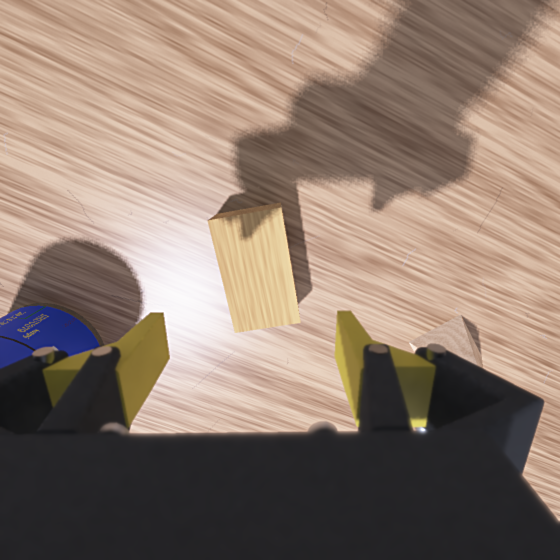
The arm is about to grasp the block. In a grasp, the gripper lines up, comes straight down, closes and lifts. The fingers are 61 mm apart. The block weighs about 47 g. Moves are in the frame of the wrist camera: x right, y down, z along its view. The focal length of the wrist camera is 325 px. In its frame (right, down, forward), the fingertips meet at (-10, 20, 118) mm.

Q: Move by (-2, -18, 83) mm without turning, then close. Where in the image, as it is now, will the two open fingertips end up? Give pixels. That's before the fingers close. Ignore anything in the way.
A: (211, 283) and (310, 282)

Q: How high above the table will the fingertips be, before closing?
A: 16 mm

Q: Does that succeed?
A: Yes
